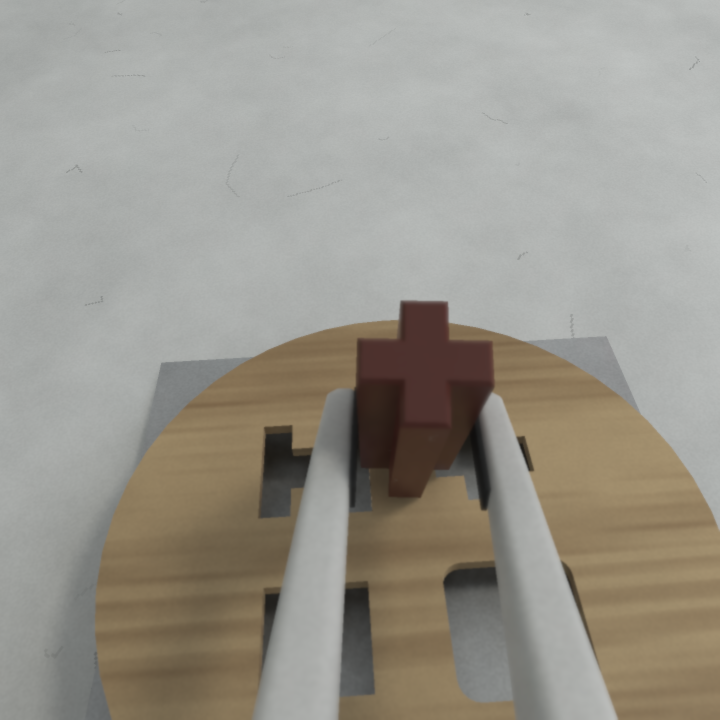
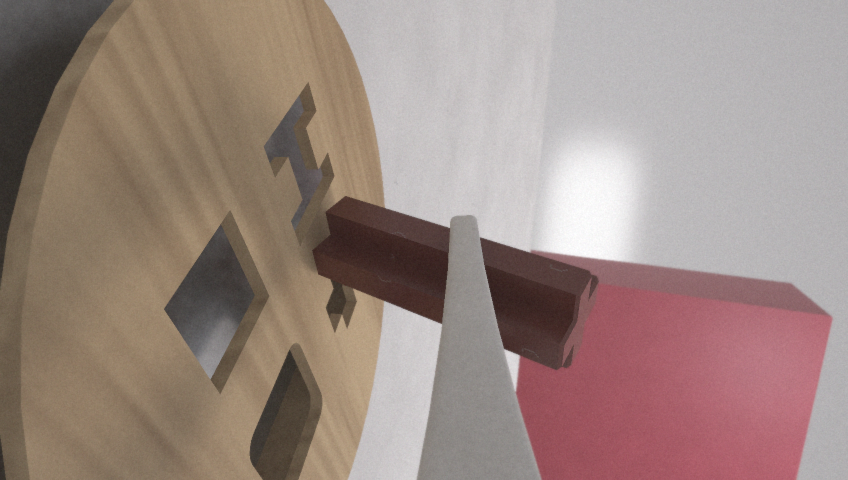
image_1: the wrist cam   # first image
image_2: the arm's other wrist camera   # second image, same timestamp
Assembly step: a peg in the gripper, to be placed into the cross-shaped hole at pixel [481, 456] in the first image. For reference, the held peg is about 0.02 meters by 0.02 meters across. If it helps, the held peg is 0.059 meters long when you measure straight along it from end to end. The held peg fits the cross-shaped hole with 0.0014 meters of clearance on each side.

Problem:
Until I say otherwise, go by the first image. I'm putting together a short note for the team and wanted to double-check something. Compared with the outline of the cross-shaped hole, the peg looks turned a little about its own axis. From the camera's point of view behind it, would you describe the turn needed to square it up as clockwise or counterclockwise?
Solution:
Counterclockwise

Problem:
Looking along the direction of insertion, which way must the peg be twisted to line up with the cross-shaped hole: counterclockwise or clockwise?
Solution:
counterclockwise

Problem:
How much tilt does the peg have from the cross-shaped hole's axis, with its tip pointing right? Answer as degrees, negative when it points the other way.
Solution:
-5

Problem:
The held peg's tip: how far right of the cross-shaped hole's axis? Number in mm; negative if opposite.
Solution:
-18

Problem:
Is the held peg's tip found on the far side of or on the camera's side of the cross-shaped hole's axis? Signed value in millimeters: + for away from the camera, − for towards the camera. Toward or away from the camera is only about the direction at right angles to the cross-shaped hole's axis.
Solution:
-5

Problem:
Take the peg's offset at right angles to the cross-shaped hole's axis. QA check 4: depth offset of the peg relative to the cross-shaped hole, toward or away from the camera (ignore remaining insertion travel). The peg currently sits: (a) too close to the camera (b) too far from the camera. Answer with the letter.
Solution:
a

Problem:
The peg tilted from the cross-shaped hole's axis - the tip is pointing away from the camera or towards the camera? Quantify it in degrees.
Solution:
Away, 21°

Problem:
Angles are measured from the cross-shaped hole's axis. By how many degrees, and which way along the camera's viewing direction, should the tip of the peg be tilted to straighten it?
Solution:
21° toward the camera

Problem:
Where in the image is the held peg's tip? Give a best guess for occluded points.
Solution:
[404, 454]

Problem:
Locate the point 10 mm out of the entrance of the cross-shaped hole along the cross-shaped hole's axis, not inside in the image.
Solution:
[486, 430]

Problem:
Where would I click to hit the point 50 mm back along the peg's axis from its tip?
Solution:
[420, 380]

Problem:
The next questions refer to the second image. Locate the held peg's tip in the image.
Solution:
[340, 237]

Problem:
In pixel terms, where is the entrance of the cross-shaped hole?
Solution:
[343, 287]

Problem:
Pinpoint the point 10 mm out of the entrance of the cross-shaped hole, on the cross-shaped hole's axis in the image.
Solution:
[379, 289]

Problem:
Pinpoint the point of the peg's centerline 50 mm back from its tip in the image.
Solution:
[537, 307]

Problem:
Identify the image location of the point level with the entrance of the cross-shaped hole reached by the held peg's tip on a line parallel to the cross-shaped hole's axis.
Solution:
[326, 237]

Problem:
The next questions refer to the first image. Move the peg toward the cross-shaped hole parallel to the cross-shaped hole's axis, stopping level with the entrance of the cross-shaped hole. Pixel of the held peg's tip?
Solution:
[404, 463]
